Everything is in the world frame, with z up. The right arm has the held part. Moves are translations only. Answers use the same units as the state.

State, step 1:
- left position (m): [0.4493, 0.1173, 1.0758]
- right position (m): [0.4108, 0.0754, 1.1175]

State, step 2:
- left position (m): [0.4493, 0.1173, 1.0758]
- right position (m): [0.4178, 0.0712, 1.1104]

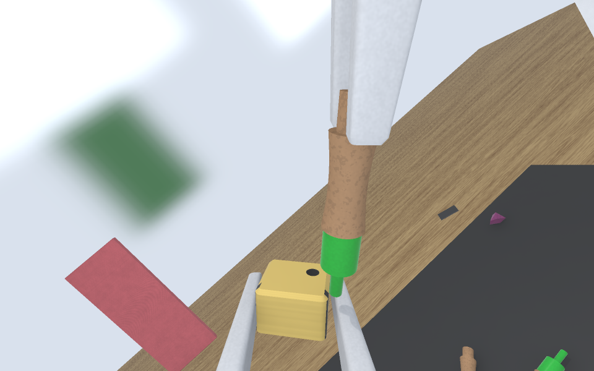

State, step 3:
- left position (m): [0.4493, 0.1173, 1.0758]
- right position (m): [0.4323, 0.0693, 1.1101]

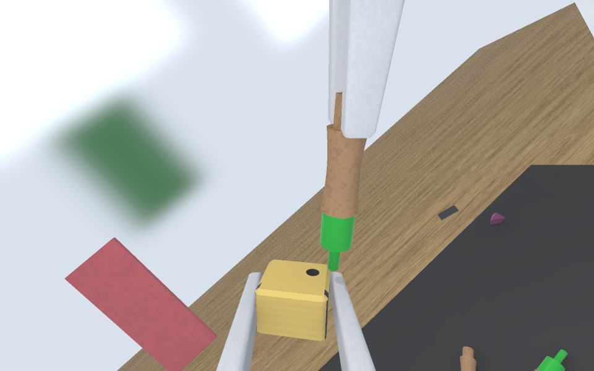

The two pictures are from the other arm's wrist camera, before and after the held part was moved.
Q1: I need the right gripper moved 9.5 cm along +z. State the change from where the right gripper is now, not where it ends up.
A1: [0.0000, 0.0000, 0.0950]
